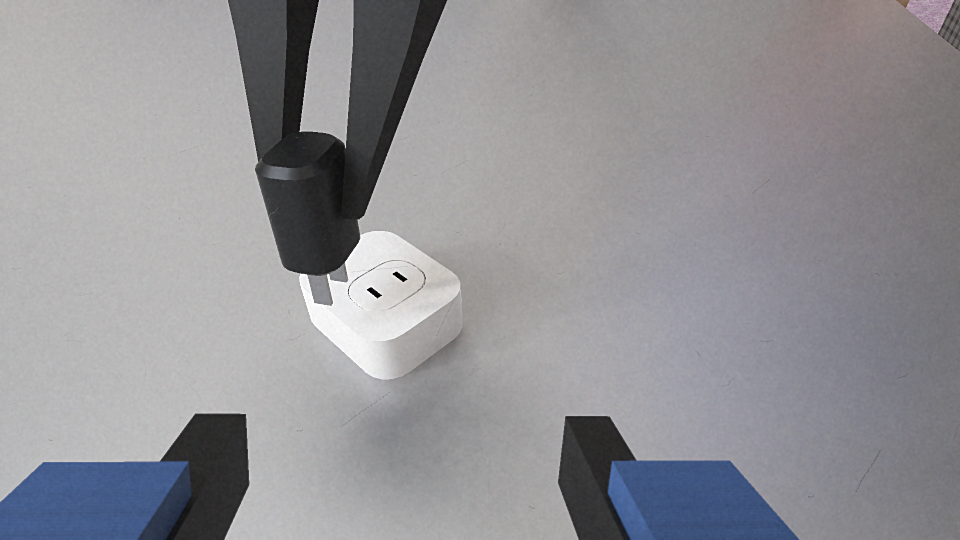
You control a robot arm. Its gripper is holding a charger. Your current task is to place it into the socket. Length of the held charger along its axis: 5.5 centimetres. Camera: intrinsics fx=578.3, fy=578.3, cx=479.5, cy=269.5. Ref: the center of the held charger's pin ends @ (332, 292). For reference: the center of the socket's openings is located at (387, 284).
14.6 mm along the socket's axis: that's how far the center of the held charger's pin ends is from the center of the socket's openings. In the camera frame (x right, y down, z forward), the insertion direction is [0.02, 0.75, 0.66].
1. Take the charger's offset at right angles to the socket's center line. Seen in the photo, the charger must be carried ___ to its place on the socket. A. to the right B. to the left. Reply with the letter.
A
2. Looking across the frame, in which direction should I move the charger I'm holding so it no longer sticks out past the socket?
To the right.
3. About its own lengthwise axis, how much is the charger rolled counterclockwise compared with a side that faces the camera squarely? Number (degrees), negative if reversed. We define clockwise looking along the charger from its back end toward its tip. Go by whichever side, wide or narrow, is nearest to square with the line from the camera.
-32.7
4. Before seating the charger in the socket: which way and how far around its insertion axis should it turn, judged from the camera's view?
clockwise 31.5°
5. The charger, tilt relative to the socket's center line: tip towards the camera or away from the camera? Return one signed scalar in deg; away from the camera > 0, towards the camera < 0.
-2.3
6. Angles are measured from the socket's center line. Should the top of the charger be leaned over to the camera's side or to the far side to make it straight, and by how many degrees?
To the camera's side, 2.3 degrees.
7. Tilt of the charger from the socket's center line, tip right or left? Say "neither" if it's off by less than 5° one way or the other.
neither
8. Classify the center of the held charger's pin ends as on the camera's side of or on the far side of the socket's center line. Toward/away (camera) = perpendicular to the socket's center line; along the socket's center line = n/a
Camera's side
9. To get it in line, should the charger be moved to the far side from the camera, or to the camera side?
To the far side from the camera, 14.3 mm.
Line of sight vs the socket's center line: 48.5°
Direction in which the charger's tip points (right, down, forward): [0.01, 0.78, 0.62]
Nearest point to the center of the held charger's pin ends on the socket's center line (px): (382, 255)
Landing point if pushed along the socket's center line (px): (339, 321)
